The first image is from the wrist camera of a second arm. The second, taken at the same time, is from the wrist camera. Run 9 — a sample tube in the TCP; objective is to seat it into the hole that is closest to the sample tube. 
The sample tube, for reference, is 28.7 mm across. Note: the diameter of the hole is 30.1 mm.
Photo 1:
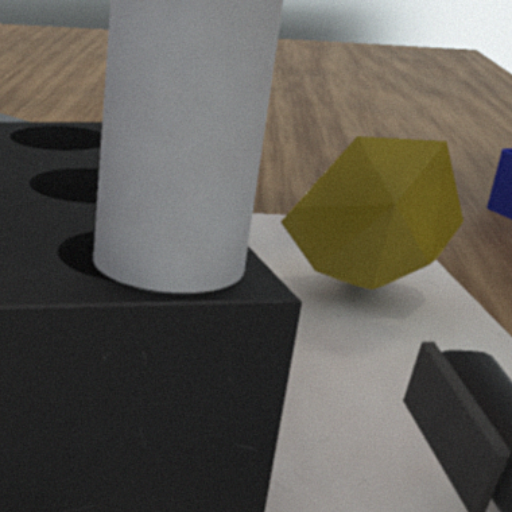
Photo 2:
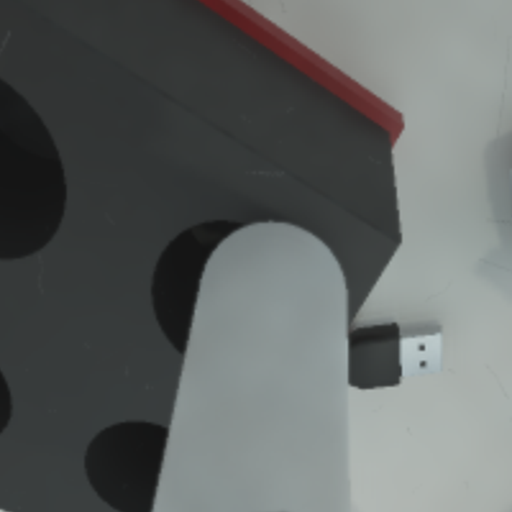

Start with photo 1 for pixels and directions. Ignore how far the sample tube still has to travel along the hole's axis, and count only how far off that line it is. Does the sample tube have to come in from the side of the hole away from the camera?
No
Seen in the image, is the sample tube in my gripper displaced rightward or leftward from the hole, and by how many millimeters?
Rightward, 7.1 mm
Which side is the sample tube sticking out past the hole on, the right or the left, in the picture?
right
